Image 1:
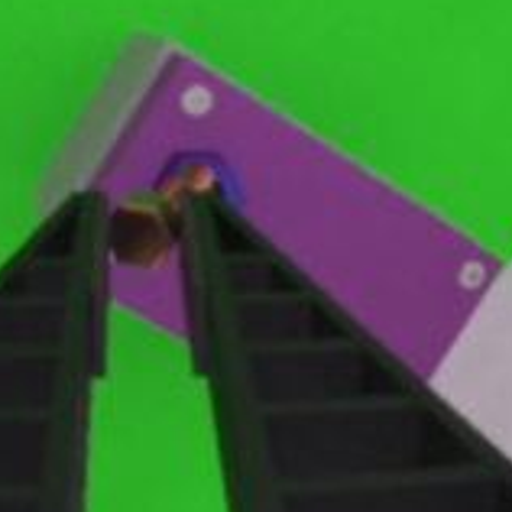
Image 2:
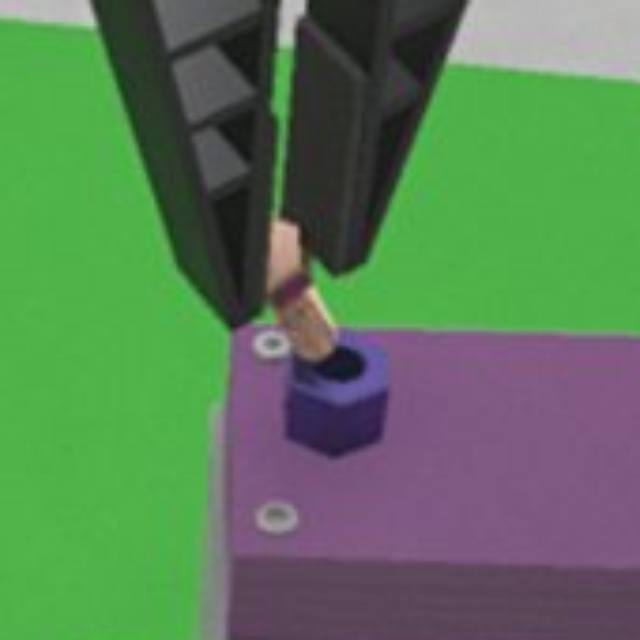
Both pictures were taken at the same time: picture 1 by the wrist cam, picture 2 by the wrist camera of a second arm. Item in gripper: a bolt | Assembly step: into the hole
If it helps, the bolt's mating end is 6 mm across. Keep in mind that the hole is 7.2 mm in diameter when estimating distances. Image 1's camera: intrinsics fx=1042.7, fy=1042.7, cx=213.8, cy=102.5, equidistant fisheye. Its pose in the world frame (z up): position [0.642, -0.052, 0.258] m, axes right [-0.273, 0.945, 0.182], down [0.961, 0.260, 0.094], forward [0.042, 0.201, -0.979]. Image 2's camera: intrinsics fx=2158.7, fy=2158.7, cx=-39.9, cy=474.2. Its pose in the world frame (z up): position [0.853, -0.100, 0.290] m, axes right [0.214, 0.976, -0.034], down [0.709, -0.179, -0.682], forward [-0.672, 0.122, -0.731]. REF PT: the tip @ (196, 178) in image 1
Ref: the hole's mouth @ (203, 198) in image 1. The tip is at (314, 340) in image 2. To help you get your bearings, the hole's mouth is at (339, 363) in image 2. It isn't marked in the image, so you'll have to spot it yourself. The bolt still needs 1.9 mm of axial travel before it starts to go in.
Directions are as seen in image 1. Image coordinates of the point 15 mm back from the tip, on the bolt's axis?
(165, 209)
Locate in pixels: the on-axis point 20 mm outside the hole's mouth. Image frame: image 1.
(227, 223)
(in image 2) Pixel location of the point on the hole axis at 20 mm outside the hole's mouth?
(354, 247)
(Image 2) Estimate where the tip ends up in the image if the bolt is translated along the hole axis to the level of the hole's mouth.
(313, 351)
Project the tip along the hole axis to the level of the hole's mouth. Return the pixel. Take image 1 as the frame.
(194, 176)
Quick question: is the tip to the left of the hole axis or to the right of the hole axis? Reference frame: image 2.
left
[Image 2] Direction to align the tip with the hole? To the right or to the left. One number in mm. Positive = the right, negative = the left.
4
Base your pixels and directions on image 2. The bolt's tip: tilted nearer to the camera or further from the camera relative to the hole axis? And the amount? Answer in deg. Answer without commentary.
further, 25°
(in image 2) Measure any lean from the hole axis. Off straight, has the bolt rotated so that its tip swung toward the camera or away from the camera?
Away from the camera
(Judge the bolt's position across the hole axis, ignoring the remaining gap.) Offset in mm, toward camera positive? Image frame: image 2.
-2 mm
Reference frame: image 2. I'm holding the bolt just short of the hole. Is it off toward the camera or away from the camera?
It's off away from the camera.
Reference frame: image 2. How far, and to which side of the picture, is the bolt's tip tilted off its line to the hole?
15° to the right
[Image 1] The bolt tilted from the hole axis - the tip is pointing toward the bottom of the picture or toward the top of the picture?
up
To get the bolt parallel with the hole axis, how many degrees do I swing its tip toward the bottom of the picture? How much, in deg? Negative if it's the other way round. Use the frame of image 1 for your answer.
8
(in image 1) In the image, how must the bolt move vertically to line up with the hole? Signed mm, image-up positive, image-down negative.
-4 mm
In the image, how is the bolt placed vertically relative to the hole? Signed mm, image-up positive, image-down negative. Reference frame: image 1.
+4 mm
